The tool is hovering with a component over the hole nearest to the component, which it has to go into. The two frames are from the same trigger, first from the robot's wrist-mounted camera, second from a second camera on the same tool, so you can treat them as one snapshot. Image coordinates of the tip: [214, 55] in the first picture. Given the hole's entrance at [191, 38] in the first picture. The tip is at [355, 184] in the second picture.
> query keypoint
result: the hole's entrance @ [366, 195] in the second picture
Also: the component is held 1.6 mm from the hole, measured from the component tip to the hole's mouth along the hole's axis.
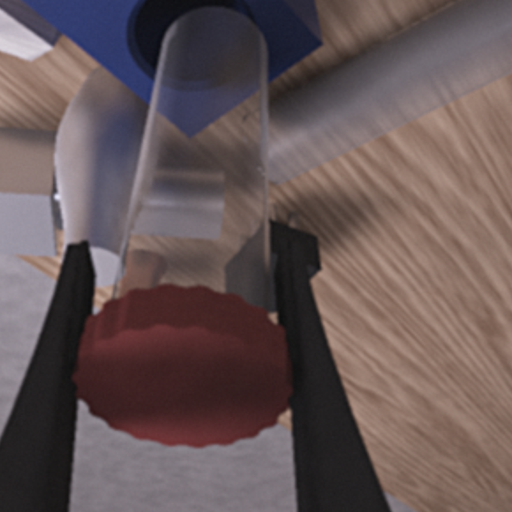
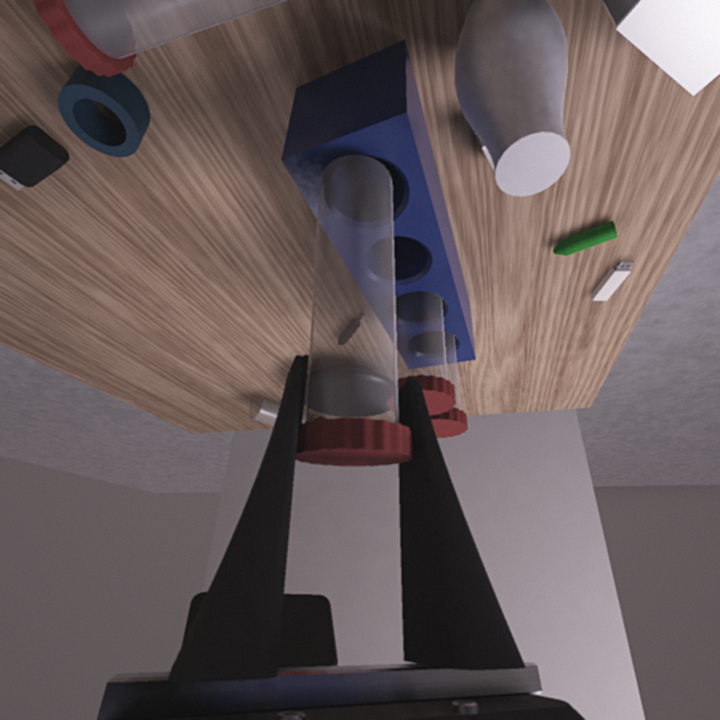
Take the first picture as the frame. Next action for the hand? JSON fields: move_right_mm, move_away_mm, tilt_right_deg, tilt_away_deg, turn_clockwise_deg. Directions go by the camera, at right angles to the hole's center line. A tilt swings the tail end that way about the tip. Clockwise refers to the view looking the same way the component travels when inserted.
{"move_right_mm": -6.0, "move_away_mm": -4.3, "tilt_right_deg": 4, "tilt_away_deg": 5, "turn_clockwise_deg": 0}
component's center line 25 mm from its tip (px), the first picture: [209, 108]
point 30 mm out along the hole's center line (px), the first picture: [191, 111]
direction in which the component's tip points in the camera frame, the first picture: [0.07, -0.71, 0.70]
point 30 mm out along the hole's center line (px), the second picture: [363, 250]
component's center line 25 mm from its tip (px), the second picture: [355, 236]
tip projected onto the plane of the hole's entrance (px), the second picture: [356, 181]
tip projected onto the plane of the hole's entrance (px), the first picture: [214, 51]
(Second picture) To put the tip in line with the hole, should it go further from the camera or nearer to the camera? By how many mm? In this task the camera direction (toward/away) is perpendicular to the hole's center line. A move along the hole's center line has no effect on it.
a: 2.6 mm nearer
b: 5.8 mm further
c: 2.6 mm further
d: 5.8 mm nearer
b
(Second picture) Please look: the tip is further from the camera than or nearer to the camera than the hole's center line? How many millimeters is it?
5.8 mm nearer
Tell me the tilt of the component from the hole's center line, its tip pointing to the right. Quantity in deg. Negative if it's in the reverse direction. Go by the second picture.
-2.2
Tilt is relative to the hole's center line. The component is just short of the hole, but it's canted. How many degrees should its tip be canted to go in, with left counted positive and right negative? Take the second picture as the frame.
-2.2°
